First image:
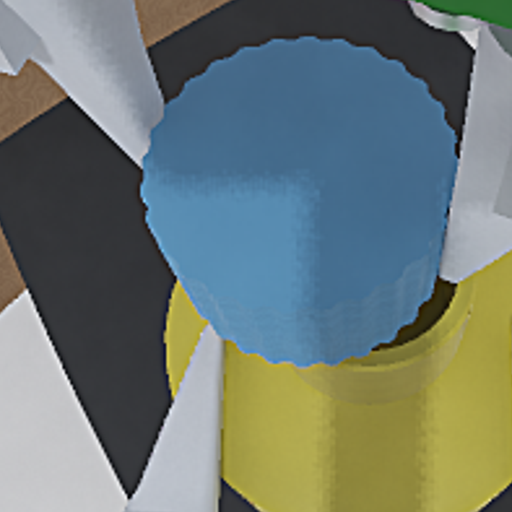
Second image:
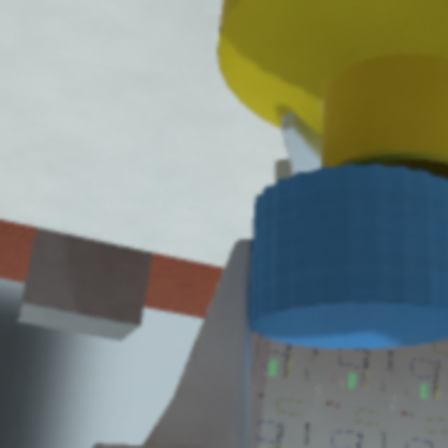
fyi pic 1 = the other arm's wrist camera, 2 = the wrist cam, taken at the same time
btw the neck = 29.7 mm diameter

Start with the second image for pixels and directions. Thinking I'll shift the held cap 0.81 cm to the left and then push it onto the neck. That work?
Not yet. That move goes the wrong way. Shift the held cap 0.81 cm to the right. Then guide it straight on.
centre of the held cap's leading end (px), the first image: (310, 238)
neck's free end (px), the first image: (369, 264)
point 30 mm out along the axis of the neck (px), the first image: (369, 140)
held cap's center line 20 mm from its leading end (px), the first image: (297, 161)
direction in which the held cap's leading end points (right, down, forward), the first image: [0.00, 0.30, 0.95]
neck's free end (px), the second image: (409, 191)
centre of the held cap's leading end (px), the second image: (360, 208)
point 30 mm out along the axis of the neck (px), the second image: (413, 370)
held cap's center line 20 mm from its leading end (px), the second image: (362, 327)
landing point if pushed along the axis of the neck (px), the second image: (361, 192)
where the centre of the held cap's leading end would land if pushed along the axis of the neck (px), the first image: (311, 248)
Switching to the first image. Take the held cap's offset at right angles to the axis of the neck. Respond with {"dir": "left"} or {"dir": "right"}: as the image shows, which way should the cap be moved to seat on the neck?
{"dir": "right"}
